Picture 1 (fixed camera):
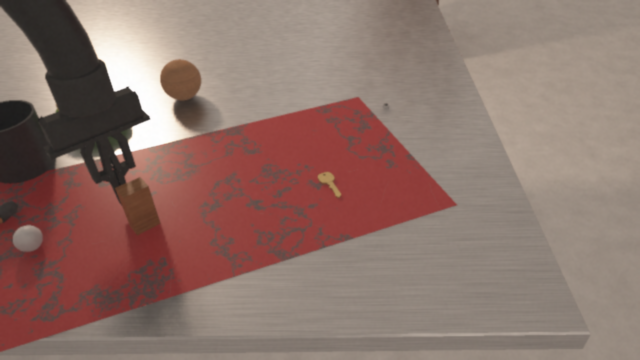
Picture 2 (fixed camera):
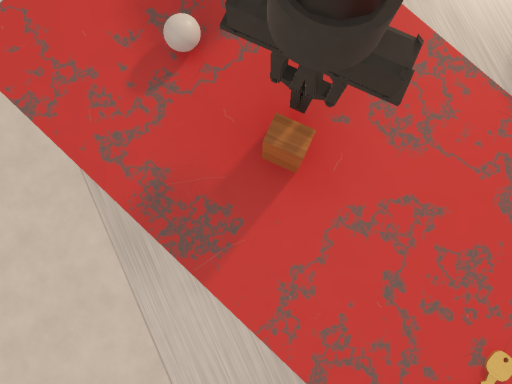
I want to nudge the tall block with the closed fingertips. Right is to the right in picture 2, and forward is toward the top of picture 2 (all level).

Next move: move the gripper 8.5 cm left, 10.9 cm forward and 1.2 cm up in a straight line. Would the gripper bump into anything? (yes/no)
no
